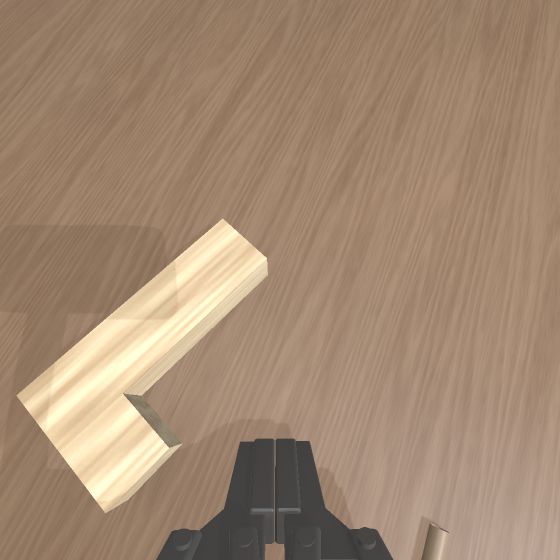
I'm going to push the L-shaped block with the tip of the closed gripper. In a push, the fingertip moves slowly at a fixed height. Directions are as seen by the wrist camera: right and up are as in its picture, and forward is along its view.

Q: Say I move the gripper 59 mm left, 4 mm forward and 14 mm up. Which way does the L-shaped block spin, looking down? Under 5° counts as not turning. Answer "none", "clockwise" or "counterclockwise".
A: clockwise

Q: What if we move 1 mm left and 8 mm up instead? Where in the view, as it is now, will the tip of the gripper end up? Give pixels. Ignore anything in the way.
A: [270, 430]

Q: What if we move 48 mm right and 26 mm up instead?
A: [413, 377]
